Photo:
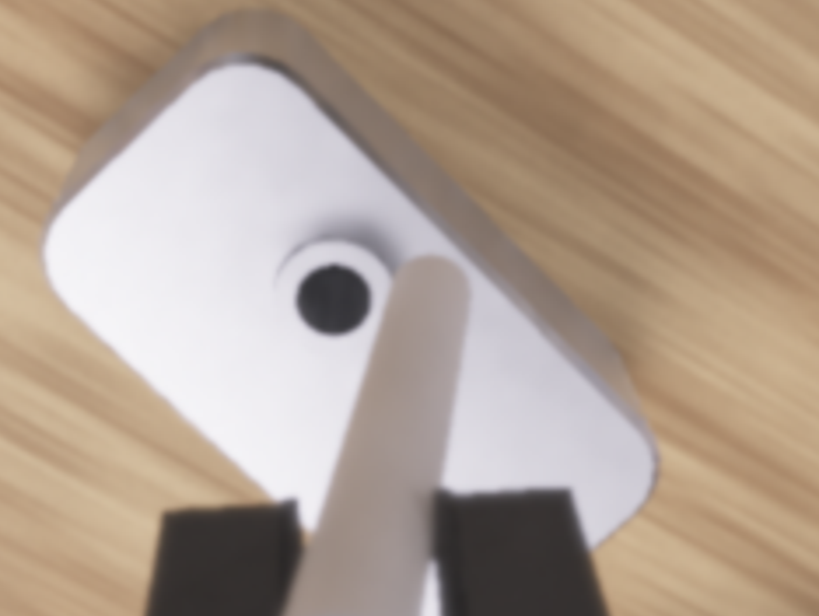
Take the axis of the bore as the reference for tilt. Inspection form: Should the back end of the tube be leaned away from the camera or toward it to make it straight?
The back end should be leaned 3.8° away from the camera.

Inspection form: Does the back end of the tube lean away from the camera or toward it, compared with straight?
The back end leans 3.8° toward the camera.

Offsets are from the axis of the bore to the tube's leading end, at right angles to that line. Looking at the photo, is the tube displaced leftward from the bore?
No

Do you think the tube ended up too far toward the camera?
Yes

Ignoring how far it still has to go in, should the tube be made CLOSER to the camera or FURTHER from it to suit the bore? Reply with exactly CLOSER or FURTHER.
FURTHER

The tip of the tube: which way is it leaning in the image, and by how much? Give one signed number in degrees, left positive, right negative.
-6.9°

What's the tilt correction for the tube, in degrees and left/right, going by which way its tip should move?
6.9° left
